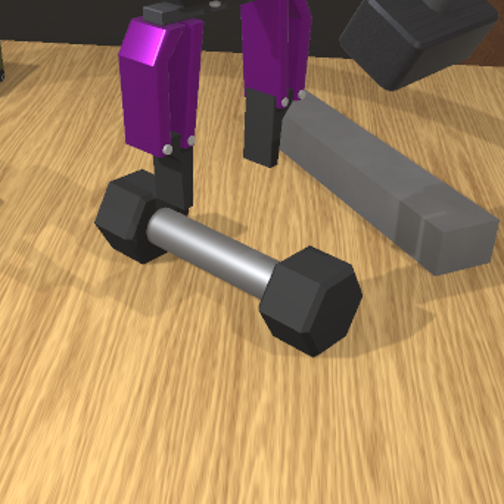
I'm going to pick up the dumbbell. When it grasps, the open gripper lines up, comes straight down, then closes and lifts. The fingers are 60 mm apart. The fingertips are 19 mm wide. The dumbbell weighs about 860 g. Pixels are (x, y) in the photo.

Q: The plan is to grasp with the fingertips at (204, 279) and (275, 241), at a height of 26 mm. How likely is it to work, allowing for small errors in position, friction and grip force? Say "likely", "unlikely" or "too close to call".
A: too close to call
